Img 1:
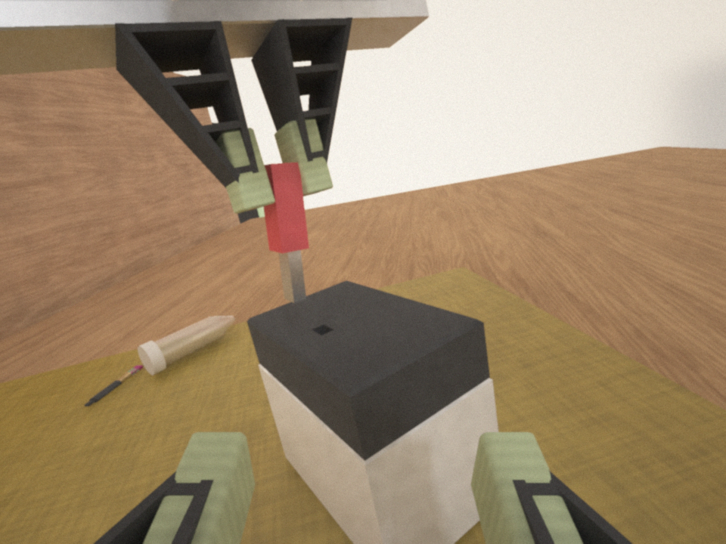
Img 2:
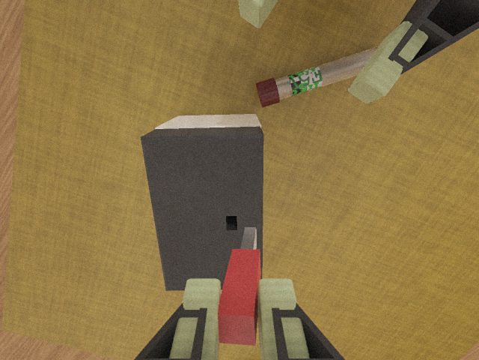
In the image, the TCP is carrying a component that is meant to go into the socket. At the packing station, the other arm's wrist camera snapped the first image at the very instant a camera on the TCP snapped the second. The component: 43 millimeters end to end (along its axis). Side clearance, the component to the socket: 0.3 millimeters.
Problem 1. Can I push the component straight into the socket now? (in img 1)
No. Swing the component's back end 7° to the left and 2° nearer to the camera, pivoting on its tip. Turn it 2° clockwise, as seen from its back end. Shift the component 6.4 mm to the right and 6.9 mm further from the camera. Then slide it straight in.
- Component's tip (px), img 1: [295, 299]
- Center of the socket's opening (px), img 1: [322, 329]
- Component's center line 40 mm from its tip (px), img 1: [279, 174]
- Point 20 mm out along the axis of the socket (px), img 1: [309, 277]
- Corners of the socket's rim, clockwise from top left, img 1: [311, 329], [323, 324], [333, 329], [321, 335]
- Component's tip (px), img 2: [251, 234]
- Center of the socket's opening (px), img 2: [231, 223]
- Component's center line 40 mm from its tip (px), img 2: [237, 319]
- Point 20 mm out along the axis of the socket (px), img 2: [229, 249]
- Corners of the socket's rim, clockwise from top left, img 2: [225, 216], [236, 215], [237, 230], [226, 230]
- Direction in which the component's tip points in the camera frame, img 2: [0.13, -0.35, 0.93]
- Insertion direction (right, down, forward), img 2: [0.01, -0.36, 0.93]
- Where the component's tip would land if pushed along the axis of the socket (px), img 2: [249, 215]
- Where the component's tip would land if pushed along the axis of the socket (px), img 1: [306, 342]

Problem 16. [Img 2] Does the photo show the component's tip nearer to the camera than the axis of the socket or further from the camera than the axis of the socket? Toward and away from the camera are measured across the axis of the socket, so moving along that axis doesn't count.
Nearer

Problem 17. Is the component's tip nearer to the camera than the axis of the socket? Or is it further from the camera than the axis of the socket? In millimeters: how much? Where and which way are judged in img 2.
Nearer, 4.2 mm
